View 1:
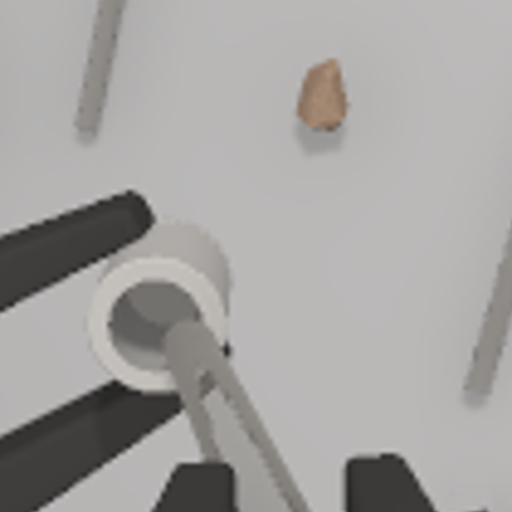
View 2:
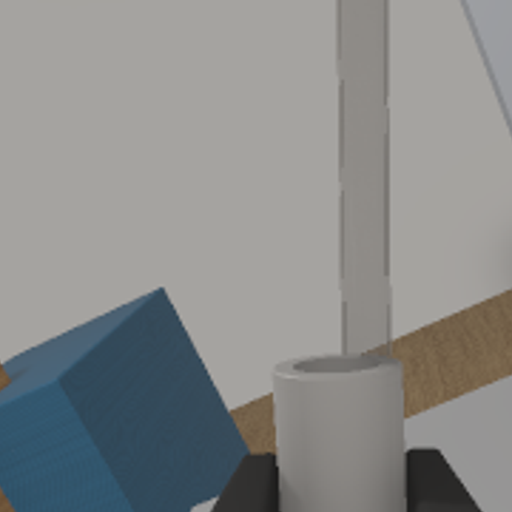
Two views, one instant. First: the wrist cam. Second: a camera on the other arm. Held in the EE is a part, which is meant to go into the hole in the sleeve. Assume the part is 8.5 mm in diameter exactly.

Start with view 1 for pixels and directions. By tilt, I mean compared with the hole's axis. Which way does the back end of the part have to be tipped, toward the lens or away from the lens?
Away from the lens
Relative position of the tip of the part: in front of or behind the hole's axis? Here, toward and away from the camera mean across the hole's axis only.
behind
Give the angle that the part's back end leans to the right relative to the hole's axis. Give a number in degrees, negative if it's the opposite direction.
8
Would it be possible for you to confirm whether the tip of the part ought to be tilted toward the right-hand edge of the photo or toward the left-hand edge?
It ought to be tilted toward the right-hand edge.
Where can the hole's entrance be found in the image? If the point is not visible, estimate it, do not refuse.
x=156, y=326
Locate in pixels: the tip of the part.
x=189, y=345
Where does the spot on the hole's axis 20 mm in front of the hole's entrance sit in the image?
x=146, y=361
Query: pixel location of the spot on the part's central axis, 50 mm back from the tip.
x=228, y=431
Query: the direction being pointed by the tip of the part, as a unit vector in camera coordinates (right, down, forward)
[-0.17, -0.26, 0.95]
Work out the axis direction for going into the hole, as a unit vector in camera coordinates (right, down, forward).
[-0.02, -0.31, 0.95]
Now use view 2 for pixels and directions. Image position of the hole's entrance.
x=336, y=364
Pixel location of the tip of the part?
x=366, y=355
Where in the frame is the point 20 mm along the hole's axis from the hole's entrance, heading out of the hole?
x=331, y=244
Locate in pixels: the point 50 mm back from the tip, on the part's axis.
x=363, y=54
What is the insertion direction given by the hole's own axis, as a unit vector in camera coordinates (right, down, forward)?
[0.05, 0.97, 0.25]
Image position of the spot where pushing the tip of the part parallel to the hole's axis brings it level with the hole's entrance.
x=366, y=359
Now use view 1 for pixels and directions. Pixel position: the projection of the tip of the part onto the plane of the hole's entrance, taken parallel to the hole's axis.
x=190, y=344
